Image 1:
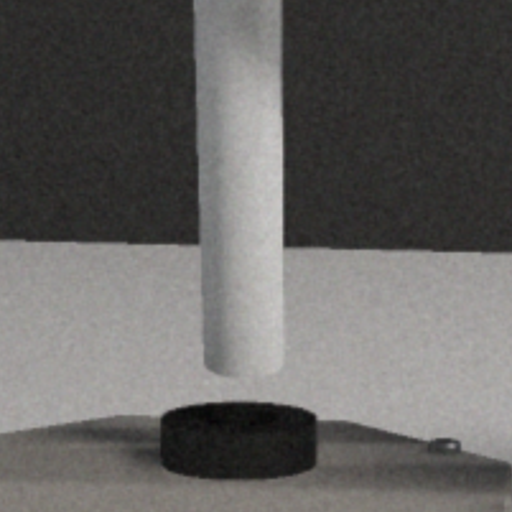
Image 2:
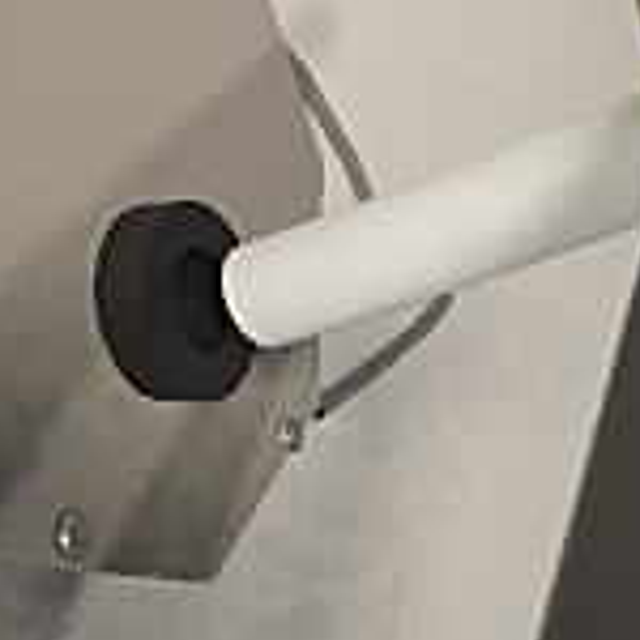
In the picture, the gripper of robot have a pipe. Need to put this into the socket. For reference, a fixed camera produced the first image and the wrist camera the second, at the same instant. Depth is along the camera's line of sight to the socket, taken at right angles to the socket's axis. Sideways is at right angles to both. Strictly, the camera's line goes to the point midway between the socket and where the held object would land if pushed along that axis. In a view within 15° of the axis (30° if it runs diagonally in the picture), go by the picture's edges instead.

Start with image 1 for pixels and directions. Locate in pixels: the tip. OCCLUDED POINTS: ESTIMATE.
[243, 361]
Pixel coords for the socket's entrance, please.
[238, 417]
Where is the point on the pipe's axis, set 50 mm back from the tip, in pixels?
[238, 68]
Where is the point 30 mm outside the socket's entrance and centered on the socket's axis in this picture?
[237, 239]
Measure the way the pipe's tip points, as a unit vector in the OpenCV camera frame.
[-0.01, 0.87, 0.50]
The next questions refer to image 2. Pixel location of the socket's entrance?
[203, 300]
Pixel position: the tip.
[259, 296]
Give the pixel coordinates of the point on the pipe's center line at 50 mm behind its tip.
[602, 174]
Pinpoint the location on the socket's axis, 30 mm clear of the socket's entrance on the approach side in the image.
[408, 287]
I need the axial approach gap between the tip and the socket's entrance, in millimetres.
10 mm
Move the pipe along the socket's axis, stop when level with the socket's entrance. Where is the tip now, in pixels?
[198, 299]
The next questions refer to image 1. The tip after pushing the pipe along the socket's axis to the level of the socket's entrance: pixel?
[244, 418]
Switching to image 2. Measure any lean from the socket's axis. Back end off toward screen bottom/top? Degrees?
Toward screen top, 11°
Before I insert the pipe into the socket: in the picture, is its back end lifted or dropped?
Lifted
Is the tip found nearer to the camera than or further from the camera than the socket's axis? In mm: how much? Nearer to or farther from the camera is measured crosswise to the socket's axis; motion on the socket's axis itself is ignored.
Nearer, 1 mm
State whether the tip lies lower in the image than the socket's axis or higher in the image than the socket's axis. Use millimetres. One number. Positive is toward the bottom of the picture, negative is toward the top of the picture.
0
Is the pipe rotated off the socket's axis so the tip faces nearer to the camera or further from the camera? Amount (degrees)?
Further, 8°
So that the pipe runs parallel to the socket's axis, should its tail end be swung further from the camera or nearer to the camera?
Further
